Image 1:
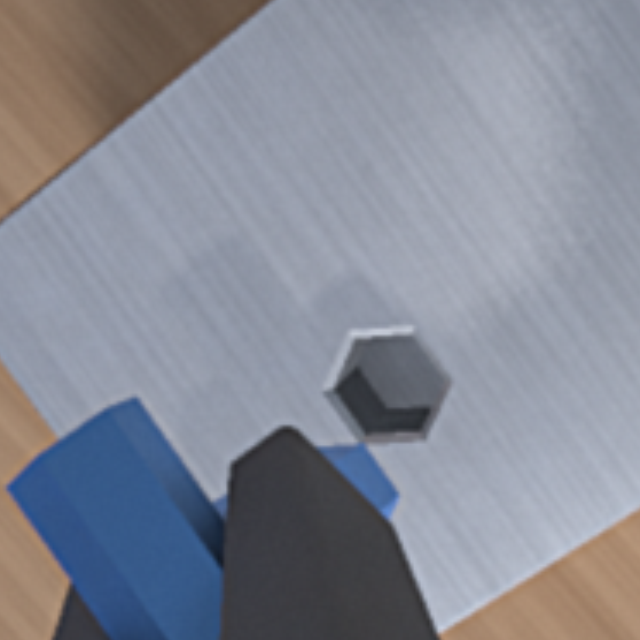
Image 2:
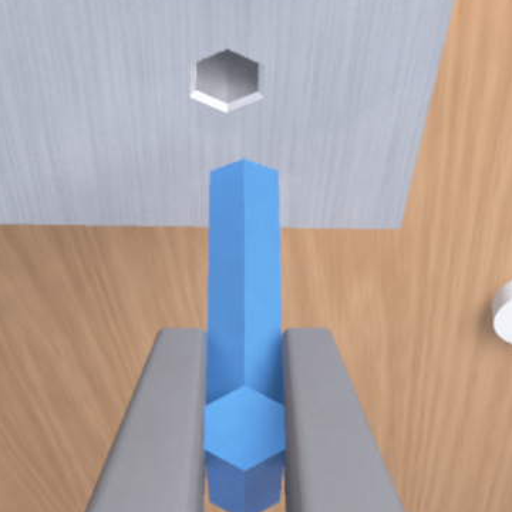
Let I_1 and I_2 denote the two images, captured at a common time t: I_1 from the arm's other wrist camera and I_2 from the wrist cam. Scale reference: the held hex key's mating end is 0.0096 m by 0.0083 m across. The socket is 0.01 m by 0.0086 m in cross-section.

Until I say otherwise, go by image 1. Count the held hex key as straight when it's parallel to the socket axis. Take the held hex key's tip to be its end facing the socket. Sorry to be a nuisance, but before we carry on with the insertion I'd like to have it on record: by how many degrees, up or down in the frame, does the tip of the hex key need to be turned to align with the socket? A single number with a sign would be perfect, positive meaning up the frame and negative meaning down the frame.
+4°
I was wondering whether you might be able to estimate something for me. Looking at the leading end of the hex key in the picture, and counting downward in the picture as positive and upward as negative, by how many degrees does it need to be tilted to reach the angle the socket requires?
-4°
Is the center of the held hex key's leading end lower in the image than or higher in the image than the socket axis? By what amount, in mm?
4 mm lower
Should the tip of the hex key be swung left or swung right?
It should be swung left.
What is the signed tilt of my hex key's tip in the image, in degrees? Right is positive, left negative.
3°
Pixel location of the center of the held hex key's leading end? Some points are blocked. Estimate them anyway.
(341, 497)
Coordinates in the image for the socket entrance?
(386, 386)
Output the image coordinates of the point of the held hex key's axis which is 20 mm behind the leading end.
(264, 554)
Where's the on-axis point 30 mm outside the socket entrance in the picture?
(308, 471)
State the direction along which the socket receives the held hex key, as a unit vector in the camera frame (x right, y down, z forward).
[0.26, -0.29, 0.92]
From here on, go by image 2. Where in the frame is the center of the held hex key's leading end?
(244, 179)
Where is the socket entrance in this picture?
(226, 81)
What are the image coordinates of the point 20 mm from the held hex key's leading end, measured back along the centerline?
(244, 323)
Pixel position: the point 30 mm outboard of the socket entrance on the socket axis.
(224, 259)
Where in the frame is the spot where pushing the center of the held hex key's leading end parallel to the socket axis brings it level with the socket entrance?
(244, 60)
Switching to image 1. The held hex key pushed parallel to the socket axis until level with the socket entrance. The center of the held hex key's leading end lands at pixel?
(391, 436)
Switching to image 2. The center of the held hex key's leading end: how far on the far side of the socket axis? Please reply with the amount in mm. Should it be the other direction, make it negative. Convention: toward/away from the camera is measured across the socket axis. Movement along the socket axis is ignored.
-4
